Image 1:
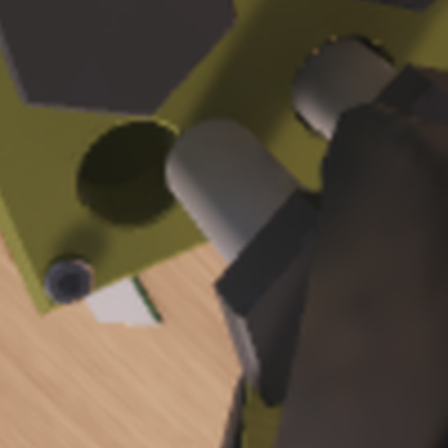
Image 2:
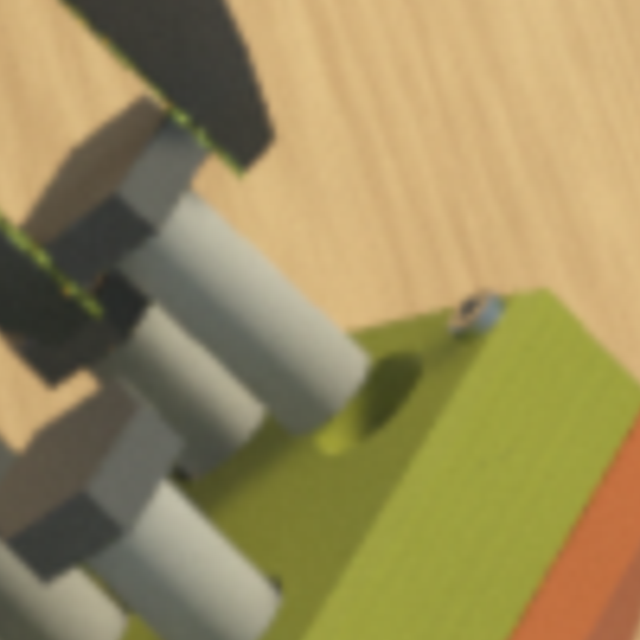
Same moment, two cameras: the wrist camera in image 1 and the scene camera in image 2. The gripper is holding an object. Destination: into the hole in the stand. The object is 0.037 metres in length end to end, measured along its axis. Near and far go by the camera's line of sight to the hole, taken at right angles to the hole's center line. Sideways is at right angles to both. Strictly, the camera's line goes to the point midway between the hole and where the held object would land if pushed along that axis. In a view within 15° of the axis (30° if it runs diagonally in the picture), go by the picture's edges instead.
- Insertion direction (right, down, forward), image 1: [-0.43, -0.47, 0.77]
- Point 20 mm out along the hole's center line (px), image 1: (187, 257)
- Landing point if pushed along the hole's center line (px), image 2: (329, 394)
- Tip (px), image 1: (212, 163)
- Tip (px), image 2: (327, 392)
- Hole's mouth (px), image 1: (136, 175)
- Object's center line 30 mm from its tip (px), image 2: (138, 213)
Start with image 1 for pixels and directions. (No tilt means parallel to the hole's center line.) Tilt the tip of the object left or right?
Right
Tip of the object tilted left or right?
Left
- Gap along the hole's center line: 0.4 mm
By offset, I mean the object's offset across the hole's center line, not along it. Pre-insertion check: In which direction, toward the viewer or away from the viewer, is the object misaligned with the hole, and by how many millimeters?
Away from the viewer, 4.8 mm
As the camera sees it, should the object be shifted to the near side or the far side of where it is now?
the near side
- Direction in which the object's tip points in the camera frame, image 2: [0.72, 0.69, 0.13]
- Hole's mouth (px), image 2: (370, 400)
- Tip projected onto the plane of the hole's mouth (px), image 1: (211, 162)
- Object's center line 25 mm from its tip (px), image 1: (296, 258)
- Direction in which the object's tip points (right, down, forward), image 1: [-0.45, -0.44, 0.78]
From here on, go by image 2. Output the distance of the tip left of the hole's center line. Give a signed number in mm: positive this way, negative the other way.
2.8
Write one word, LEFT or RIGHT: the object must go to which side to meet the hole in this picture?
RIGHT
